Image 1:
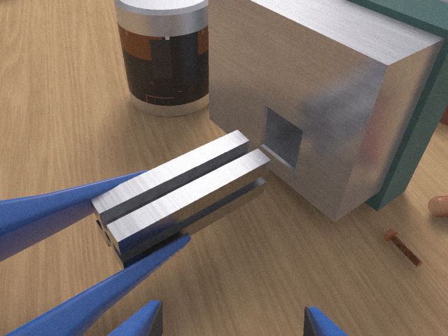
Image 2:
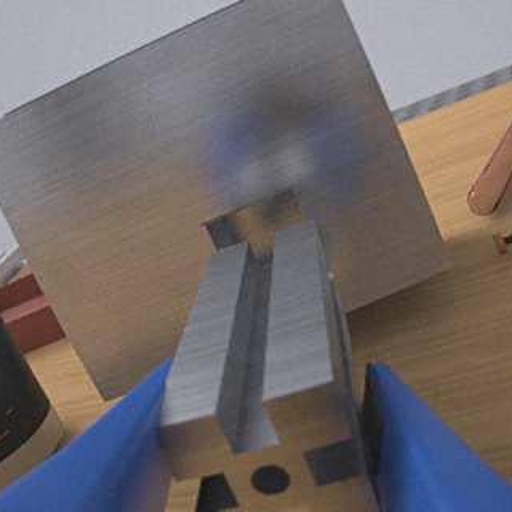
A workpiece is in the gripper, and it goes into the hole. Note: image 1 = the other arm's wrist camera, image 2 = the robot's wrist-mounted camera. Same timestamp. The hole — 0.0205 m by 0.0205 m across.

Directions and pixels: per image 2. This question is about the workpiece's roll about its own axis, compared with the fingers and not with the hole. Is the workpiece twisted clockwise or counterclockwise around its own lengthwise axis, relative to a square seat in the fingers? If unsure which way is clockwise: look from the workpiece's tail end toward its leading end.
counterclockwise
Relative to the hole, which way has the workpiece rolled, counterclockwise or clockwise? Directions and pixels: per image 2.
clockwise
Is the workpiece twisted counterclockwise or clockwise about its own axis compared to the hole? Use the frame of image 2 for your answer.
clockwise
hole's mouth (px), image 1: [280, 139]
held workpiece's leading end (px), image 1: [250, 162]
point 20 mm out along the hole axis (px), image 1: [243, 157]
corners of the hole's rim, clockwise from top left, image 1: [266, 107], [301, 132], [293, 169], [262, 144]
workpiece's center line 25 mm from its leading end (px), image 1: [199, 188]
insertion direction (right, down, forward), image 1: [0.80, -0.40, 0.45]
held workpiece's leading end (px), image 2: [279, 283]
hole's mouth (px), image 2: [267, 250]
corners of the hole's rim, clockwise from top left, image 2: [204, 226], [291, 189], [329, 273], [244, 308]
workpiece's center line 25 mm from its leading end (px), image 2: [276, 338]
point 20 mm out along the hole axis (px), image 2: [263, 283]
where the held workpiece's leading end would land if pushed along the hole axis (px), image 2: [280, 253]
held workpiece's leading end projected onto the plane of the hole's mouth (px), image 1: [283, 145]
